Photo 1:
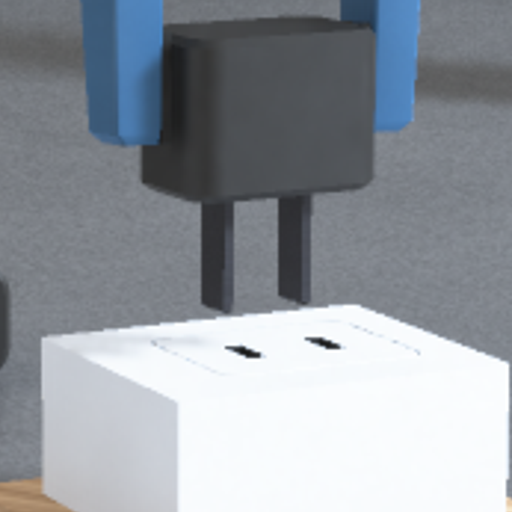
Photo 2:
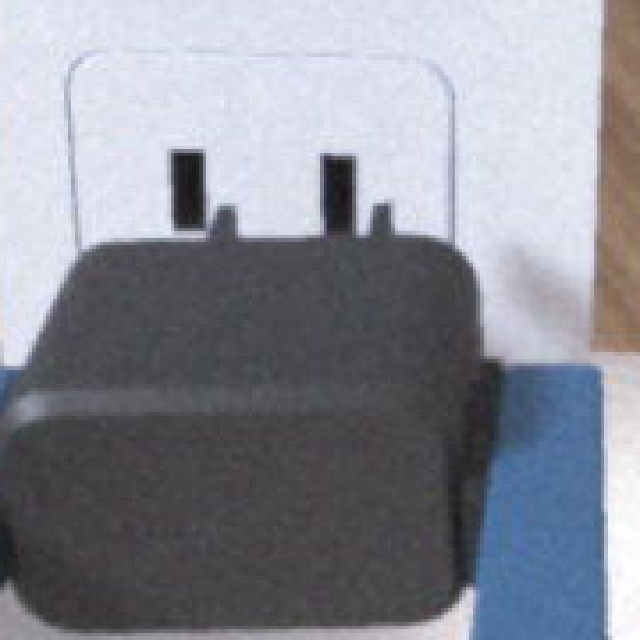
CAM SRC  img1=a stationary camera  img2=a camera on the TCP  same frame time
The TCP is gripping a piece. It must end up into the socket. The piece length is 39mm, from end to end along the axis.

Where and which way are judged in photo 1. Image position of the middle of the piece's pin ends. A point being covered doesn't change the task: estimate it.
x=255, y=305
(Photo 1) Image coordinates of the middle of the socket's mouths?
x=284, y=347
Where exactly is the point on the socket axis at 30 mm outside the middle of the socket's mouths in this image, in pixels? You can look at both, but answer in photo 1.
x=287, y=138
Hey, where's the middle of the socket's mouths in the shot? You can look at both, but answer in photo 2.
x=263, y=193
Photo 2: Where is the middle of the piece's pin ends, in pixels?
x=308, y=235
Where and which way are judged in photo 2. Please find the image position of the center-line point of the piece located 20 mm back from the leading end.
x=273, y=364
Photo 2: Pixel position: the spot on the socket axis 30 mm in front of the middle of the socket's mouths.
x=203, y=384
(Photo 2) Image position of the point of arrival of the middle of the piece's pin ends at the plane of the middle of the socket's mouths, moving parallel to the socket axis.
x=318, y=199
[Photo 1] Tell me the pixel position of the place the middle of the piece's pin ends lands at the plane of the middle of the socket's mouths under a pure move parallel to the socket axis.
x=255, y=350
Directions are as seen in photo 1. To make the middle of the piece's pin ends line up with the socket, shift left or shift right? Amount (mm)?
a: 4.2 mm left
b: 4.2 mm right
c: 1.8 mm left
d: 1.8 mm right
b
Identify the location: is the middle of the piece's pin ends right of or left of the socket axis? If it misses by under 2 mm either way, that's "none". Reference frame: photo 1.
left
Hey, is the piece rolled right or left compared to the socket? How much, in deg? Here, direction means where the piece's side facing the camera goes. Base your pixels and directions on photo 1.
3.2 deg right
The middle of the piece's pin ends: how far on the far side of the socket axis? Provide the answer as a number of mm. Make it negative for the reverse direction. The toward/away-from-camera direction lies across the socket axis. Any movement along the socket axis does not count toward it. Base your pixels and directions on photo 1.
-1.8
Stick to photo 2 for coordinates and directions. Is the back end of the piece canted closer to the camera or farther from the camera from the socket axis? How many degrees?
0.1 deg farther
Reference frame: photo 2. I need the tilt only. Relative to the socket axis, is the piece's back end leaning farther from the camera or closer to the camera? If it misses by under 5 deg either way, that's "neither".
neither
